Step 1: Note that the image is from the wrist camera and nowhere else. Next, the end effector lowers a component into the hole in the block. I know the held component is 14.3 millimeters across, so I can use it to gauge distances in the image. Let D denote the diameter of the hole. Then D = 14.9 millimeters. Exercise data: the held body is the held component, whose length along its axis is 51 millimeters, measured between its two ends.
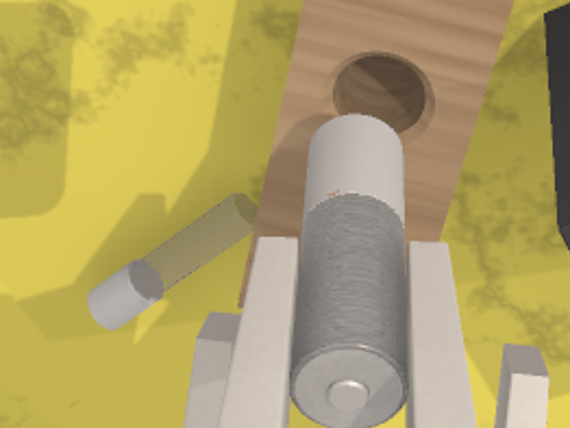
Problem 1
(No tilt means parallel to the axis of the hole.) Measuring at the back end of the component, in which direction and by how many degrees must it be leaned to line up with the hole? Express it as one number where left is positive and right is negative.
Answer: +5°
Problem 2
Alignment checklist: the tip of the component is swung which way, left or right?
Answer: left
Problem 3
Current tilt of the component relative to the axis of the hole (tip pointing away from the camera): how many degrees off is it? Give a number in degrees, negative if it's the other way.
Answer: -2
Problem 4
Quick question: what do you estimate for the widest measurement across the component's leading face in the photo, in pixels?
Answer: 94 px
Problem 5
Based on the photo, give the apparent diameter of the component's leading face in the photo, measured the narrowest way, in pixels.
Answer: 77 px
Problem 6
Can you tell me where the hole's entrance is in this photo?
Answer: [378, 101]
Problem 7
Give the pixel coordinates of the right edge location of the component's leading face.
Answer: [402, 158]
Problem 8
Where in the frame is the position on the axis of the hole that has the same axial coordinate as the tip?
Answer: [371, 141]
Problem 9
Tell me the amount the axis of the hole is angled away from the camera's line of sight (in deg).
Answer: 30°
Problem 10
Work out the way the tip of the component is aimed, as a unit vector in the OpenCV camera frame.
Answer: [0.03, -0.53, 0.85]
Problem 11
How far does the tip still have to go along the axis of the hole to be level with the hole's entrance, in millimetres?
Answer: 12.3 mm
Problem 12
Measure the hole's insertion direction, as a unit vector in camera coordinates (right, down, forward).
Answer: [0.11, -0.49, 0.86]
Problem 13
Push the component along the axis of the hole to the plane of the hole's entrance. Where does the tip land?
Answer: [363, 111]
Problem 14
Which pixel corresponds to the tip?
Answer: [355, 152]
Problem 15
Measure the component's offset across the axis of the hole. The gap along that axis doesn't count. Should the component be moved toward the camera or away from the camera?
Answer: toward the camera
